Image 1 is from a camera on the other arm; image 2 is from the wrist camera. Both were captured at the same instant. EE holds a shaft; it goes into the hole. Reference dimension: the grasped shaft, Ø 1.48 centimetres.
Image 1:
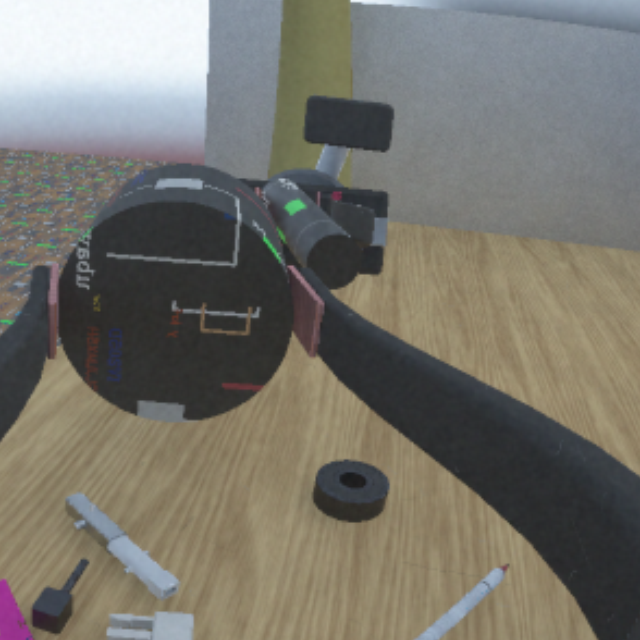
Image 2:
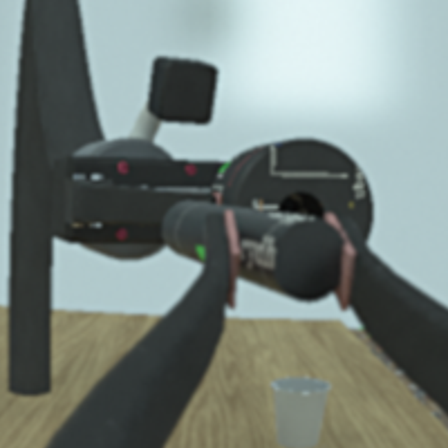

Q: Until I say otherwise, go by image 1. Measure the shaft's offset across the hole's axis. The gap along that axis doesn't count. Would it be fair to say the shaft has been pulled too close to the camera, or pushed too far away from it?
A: pushed
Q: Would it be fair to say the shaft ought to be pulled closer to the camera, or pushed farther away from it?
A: pulled
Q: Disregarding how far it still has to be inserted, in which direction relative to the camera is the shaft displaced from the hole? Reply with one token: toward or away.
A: away
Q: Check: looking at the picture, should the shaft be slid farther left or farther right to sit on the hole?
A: Farther left
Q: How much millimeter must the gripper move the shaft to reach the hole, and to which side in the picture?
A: 34.1 mm to the left
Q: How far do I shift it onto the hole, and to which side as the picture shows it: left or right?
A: 34.1 mm to the left
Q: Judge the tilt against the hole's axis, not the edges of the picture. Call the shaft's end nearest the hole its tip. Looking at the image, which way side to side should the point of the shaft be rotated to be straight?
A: Left
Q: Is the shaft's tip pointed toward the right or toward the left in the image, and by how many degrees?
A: Toward the right, 8°
